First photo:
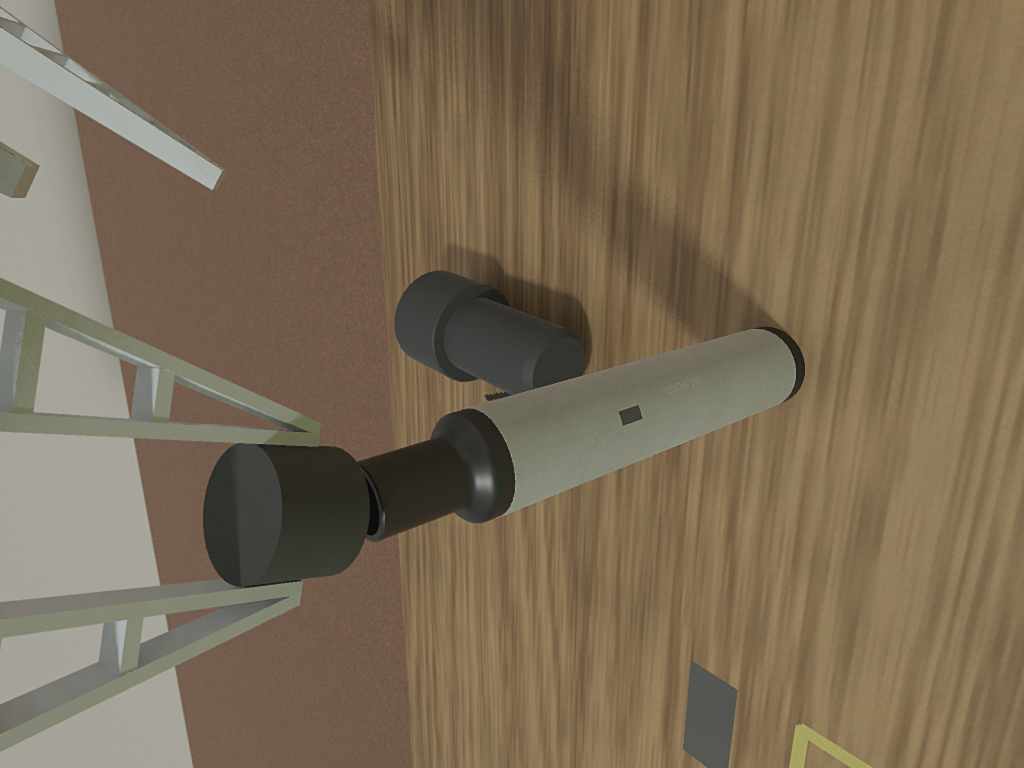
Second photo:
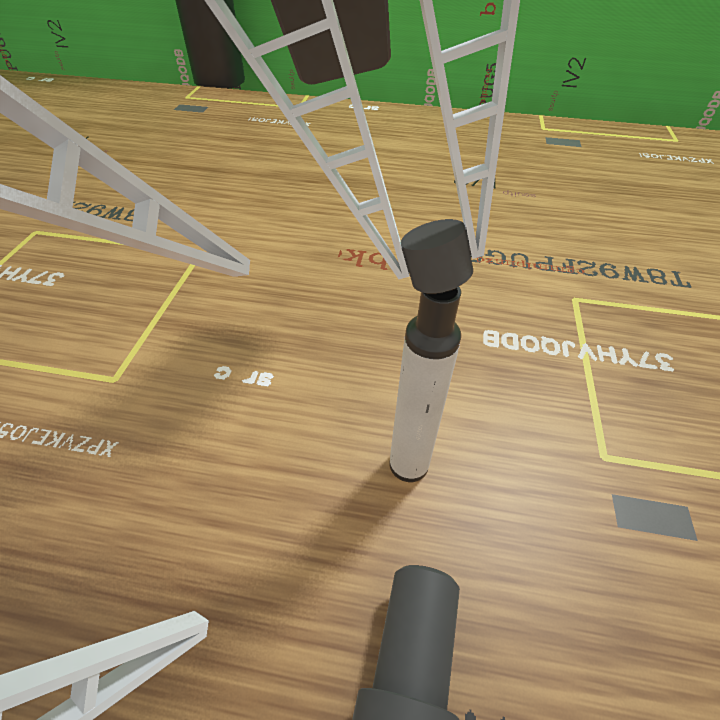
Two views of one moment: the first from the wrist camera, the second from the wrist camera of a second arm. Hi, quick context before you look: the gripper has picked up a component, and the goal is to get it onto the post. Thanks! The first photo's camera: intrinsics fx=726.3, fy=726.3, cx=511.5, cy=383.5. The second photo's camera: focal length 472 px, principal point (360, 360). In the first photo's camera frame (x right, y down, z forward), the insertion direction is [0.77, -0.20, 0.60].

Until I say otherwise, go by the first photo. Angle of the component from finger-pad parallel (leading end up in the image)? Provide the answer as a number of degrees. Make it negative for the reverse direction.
0
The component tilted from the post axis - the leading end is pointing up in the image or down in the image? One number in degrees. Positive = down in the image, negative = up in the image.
+13
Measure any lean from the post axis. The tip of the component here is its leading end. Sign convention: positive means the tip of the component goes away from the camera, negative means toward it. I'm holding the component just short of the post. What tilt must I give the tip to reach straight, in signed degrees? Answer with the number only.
-18
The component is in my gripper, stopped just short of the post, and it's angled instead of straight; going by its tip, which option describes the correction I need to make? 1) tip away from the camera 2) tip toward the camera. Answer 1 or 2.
2
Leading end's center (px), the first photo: (328, 510)
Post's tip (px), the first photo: (362, 502)
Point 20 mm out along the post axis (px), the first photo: (224, 549)
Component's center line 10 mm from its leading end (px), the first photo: (267, 512)
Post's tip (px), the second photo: (441, 289)
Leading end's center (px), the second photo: (442, 277)
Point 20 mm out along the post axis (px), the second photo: (452, 232)
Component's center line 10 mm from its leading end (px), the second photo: (435, 246)
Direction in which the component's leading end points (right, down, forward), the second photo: [0.31, 0.77, 0.56]
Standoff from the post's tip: 5.1 mm
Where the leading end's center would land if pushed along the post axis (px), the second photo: (440, 290)
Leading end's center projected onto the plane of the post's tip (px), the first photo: (360, 499)
